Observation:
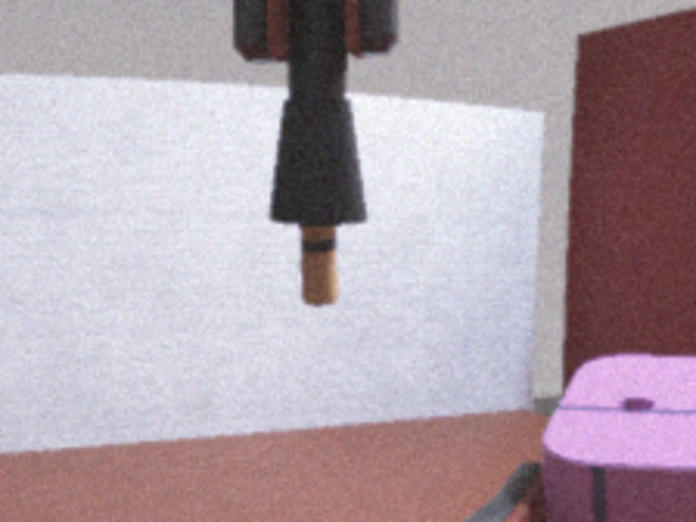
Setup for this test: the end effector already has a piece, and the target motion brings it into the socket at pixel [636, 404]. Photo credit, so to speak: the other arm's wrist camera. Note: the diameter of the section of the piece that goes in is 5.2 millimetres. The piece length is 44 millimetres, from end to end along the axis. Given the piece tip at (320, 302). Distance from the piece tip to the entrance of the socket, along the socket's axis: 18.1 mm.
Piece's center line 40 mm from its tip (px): (319, 7)
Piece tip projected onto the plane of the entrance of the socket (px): (334, 423)
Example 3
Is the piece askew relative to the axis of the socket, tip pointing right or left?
Left
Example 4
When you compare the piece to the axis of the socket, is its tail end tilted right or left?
Right
